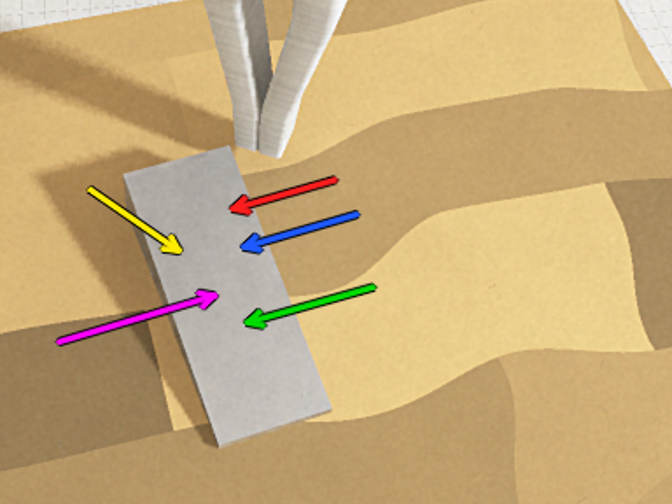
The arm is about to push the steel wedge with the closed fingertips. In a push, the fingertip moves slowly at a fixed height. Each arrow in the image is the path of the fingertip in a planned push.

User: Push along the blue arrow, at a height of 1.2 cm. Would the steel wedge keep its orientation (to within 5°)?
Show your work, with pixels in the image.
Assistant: The push goes from [356, 214] to [244, 247].
In the image, it goes mostly left.
The center of mass is at [211, 265]. Projected to the push's height, it's at [211, 258].
The push's line passes through the center of mass.
Pushing left, through the center of mass, slides it with almost no turn.
Answer: Yes.
